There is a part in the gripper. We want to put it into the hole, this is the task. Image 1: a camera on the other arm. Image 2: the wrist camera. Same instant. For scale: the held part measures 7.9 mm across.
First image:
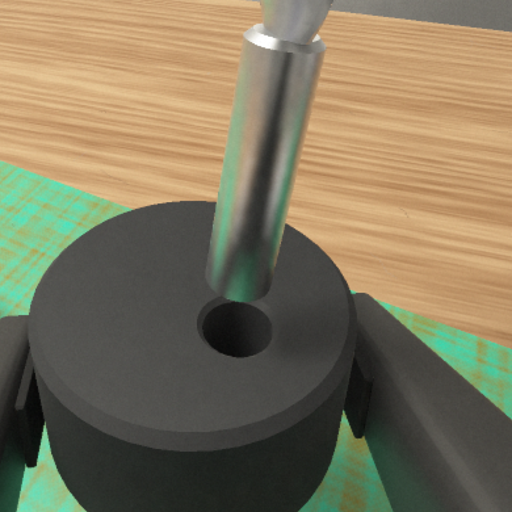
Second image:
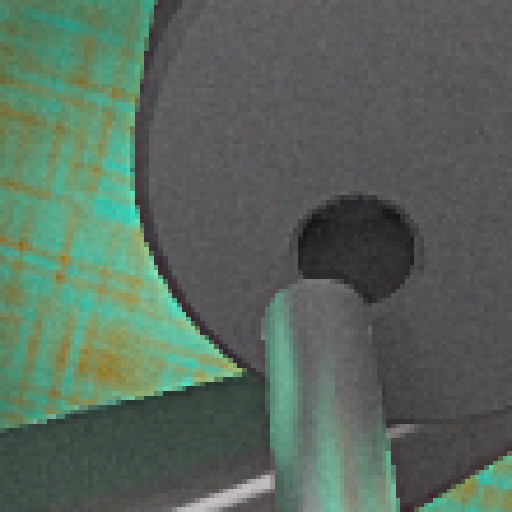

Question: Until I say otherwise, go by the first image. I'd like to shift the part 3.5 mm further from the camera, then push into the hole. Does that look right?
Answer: Not yet. Tilt the part's back end 6.5° to the left, pivoting on its leading end. Then make that move, and push it straight in.
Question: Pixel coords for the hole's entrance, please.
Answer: (237, 324)
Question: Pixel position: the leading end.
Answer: (237, 282)
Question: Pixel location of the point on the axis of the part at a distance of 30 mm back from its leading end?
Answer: (284, 41)
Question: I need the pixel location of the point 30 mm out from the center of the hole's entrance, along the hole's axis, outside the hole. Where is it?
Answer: (248, 124)
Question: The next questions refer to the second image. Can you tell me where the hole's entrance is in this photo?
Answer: (356, 257)
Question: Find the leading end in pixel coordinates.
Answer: (316, 317)
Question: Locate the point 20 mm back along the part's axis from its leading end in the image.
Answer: (334, 488)
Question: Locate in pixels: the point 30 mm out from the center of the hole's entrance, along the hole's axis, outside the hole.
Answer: (379, 456)
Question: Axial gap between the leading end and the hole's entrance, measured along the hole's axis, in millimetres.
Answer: 10.5 mm
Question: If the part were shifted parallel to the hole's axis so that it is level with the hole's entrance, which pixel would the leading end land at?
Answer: (312, 256)
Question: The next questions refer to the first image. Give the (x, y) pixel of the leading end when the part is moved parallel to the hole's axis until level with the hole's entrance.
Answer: (234, 344)
